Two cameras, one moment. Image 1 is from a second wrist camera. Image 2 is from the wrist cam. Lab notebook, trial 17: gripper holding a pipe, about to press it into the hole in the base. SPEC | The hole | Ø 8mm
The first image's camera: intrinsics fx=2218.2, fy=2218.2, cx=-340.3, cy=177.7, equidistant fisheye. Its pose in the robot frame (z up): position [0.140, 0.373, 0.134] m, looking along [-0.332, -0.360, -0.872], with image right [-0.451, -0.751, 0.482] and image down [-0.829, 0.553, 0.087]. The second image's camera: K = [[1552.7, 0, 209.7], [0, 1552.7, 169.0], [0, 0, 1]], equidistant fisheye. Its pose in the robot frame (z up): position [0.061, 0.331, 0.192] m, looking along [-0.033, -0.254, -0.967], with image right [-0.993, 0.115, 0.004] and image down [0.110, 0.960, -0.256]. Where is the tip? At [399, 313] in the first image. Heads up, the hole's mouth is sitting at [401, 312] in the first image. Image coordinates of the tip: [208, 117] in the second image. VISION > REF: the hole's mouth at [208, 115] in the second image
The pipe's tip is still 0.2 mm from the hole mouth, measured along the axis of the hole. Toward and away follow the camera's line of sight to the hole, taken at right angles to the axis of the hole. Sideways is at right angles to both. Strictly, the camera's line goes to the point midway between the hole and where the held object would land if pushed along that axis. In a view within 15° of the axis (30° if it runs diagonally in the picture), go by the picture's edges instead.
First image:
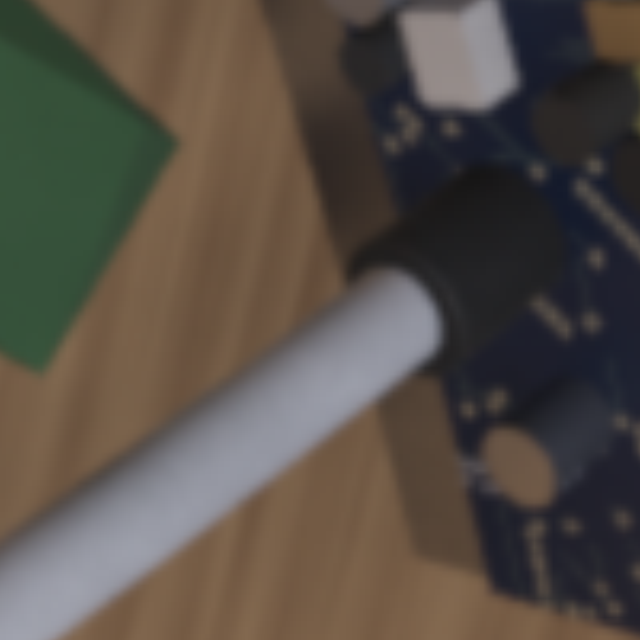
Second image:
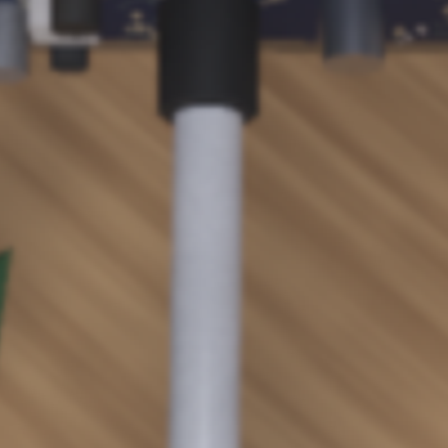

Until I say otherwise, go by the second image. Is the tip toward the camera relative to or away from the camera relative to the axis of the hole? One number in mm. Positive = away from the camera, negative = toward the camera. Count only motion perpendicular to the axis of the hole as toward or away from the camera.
0

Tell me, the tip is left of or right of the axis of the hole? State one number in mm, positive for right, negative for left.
0

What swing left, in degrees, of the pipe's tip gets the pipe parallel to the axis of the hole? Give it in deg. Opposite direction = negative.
0.5

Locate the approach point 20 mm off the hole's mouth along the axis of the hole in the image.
[207, 290]

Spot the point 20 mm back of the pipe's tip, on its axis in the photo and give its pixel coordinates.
[205, 291]

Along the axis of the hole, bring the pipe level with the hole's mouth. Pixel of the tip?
[208, 116]

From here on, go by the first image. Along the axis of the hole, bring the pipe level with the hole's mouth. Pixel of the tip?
[401, 311]

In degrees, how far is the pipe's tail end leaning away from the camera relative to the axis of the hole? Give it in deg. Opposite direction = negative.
-0.2
